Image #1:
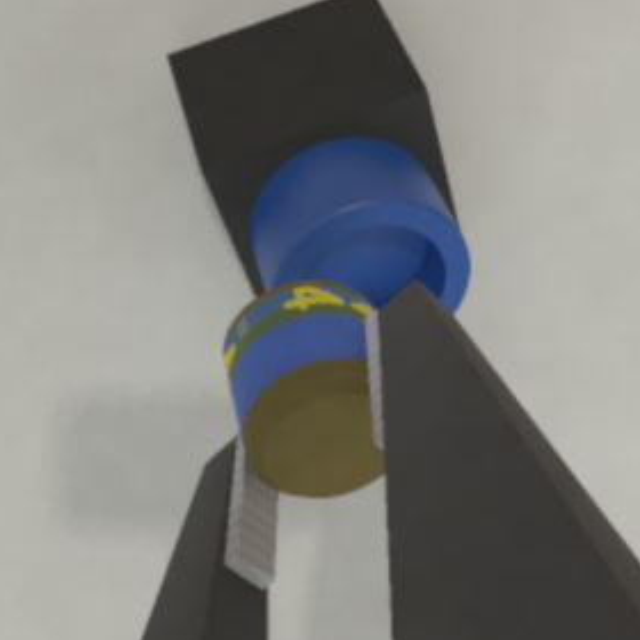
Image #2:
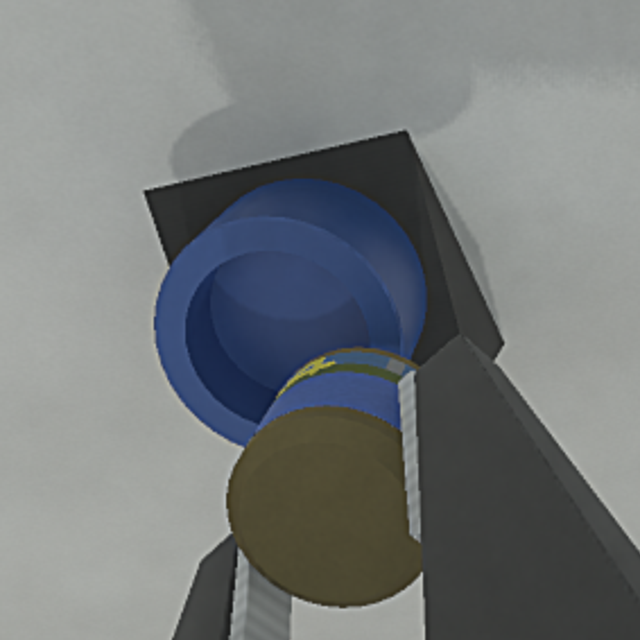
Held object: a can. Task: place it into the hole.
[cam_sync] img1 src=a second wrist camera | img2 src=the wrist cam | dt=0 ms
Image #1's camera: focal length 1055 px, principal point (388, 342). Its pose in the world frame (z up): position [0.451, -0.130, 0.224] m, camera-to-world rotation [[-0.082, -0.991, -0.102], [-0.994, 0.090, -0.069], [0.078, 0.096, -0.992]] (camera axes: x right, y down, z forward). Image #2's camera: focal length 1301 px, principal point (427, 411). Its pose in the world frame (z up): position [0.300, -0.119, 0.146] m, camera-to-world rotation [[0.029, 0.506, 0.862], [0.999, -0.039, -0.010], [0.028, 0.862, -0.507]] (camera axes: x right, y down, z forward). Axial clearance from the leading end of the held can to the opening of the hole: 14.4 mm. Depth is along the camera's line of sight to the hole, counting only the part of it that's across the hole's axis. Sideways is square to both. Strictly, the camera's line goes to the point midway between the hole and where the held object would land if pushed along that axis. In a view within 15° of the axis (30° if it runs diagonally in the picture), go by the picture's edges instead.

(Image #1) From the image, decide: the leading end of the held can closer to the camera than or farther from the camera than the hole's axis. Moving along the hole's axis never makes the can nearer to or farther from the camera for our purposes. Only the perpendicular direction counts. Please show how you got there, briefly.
Image #1: leading end at (299, 335), hole at (373, 289)
Image #2: leading end at (369, 430), hole at (276, 342)
Let g be the gap along the axis, d the offset away from image #1's camera, and s the offset to the right in image #1
s ≈ -13.3 mm
In image #1 it looks 2.0 mm out along the axis: 0.65 g + 0.76 d + 0.05 s = 2.0
In image #2 it looks 2.3 mm out along the axis: 0.44 g - 0.58 d + 0.69 s = 2.3
Solving: g = 14.4 mm, d = -8.8 mm
Answer: closer

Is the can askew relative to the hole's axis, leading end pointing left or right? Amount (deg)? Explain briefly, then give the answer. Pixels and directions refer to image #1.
Leading end at (299, 335)
20 mm back along its center line: (329, 429)
If it were straight, that would be at (329, 429)
The difference has a component of 0.0 px left
At about 7.48 px/mm, that's 0.0 / 7.48 = 0.0 mm
Its tail end leans asin(0.0 / 20) = 0° that way
Answer: 0°
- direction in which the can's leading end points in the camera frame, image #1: [-0.26, -0.63, 0.73]
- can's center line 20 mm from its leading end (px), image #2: (334, 508)
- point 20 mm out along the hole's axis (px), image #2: (233, 403)
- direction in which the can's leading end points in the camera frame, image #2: [0.15, -0.41, 0.90]
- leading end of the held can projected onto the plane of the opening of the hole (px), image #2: (390, 384)
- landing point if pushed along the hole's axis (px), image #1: (280, 278)
